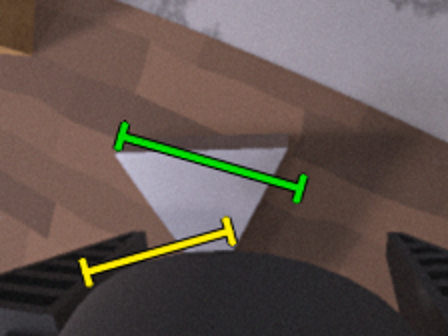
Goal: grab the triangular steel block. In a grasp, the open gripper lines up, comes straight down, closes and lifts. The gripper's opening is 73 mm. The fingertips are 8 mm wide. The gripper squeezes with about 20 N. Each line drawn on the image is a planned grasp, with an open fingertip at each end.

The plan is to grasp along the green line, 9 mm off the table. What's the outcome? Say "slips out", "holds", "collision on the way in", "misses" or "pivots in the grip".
holds
